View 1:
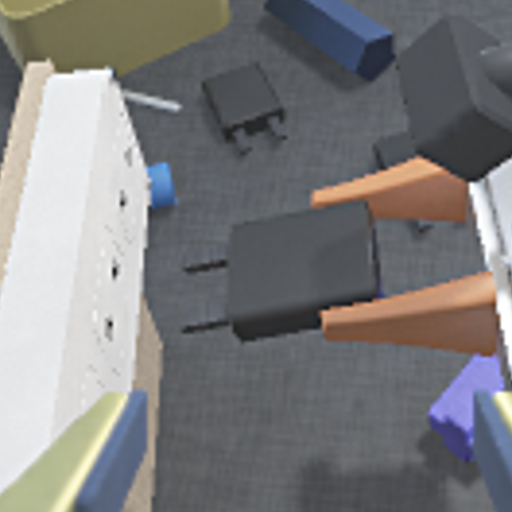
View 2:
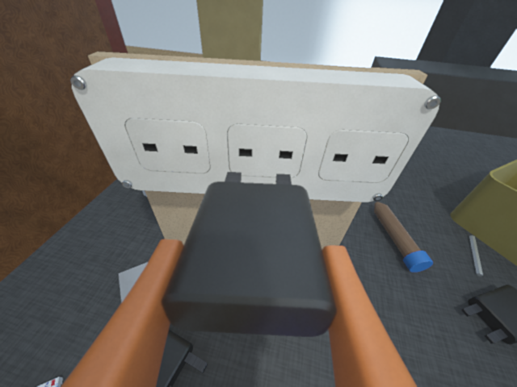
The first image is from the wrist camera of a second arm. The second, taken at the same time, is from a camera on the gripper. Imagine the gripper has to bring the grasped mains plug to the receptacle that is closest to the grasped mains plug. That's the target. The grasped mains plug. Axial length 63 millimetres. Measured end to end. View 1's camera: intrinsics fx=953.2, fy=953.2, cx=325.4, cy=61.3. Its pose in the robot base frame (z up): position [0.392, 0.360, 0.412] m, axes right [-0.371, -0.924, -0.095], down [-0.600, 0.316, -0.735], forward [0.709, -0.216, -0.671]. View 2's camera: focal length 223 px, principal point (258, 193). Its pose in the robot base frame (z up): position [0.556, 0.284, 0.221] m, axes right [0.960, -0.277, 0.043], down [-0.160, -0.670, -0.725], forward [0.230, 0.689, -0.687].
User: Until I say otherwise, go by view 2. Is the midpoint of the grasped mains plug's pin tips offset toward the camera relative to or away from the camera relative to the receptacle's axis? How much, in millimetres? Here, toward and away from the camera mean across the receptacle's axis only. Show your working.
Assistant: View 2: tip at (258, 176), receptacle at (265, 153)
View 1: tip at (182, 292), receptacle at (112, 298)
Let g be the gap along the axis, d the offset away from view 2's camera, and s the offset to the right in view 2
s ≈ -3.1 mm
In view 2 it looks 10.1 mm out along the axis: 0.55 g + 0.84 d + 0.02 s = 10.1
In view 1 it looks 22.1 mm out along the axis: 0.97 g + 0.21 d + 0.14 s = 22.1
Solving: g = 24.0 mm, d = -3.6 mm
So: Toward, 3.6 mm
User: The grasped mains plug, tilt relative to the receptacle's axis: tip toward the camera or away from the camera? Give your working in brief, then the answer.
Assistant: If it were straight, the grasped mains plug would be seen about 39° from end-on
It's seen about 31° from end-on
Its tail end leans 39 - 31 = 8° toward the camera, so its tip points away from the camera
So: Away
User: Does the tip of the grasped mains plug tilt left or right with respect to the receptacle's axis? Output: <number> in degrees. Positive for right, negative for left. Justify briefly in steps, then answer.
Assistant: Tip at (258, 176)
50 mm back along its center line: (251, 269)
If it were straight, that would be at (253, 283)
The difference has a component of 1.6 px left
At about 3.53 px/mm, that's 1.6 / 3.53 = 0.5 mm
Its tail end leans asin(0.5 / 50) = 1° that way, so its tip points right
So: +1
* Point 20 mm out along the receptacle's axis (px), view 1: (173, 291)
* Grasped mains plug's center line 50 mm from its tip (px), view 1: (334, 263)
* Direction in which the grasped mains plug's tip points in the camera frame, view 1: [-0.97, 0.21, 0.12]
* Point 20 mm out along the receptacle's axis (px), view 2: (265, 176)
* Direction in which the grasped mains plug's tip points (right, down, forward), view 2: [0.04, -0.58, 0.82]
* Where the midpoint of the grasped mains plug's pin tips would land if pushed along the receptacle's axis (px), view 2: (260, 147)
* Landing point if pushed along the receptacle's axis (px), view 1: (108, 300)
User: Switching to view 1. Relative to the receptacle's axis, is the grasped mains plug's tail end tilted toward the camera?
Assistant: Yes
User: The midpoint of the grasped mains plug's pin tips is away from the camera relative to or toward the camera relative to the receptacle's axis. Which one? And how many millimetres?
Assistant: Toward, 4.8 mm
